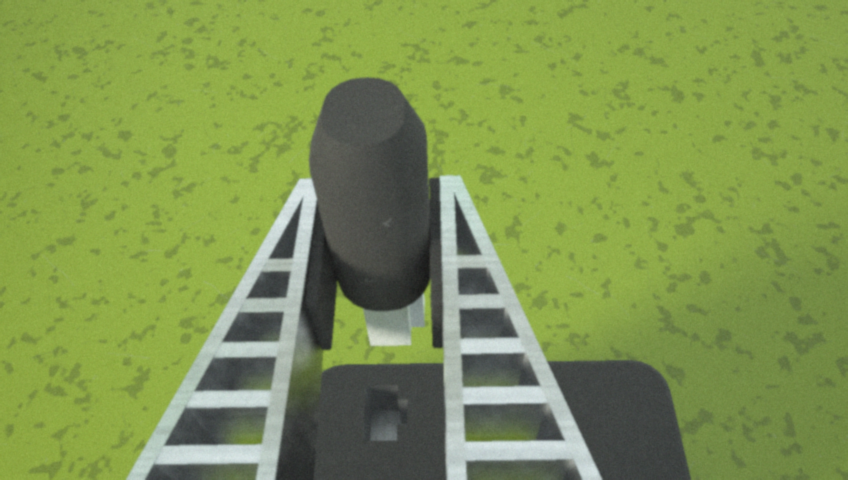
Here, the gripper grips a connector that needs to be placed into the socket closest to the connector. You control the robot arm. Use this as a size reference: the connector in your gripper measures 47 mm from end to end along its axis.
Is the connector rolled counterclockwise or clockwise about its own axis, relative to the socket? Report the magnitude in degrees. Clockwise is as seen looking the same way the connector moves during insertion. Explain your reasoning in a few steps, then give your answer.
Across its lower end, its midline runs from (365, 315) to (417, 314)
Matched to the socket, that would run from (365, 315) to (417, 314)
So it's rolled about 0°
Answer: 0°

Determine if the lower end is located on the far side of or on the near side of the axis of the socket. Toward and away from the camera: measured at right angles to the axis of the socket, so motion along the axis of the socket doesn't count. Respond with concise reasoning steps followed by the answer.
Lower end at (391, 314), socket at (380, 412)
Gap along the axis ≈ 39.2 mm
Pushed straight in, it lands at (404, 402)
Its miss has a component of 5.2 px to the far side
Scale that way ≈ 4.42 px/mm
Offset = 5.2 / 4.42 = 1.2 mm
Answer: far side

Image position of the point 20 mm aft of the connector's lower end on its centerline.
(382, 247)

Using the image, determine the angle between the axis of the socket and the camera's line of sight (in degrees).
21

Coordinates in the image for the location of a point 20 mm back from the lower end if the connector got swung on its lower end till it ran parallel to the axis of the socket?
(382, 247)
